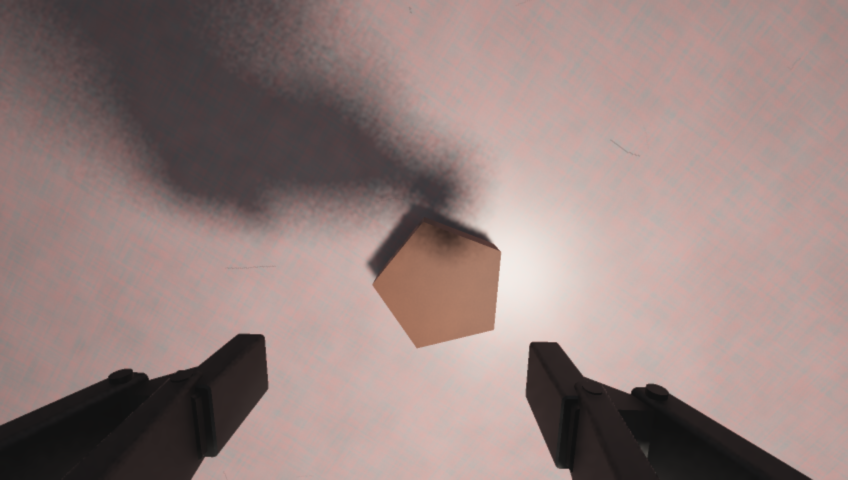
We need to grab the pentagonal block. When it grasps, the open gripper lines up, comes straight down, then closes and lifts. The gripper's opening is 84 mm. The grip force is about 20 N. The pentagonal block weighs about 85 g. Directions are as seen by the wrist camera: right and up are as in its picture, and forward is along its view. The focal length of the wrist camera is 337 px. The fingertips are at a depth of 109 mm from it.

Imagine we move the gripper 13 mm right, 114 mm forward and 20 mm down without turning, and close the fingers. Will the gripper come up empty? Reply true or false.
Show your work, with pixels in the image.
Open fingertips: [367, 329] and [494, 332]
Their height above the table: 4 mm
Way in: clear.
The fingers overlap it by 20 mm from their tips.
They only catch its edge, so the first finger pushes it aside.
Answer: true

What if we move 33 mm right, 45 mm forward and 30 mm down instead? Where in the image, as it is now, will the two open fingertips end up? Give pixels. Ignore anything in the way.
[384, 392] and [568, 397]

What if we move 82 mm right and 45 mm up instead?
[518, 225] and [781, 230]

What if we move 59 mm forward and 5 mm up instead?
[322, 310] and [490, 314]

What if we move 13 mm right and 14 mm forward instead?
[319, 348] and [549, 354]
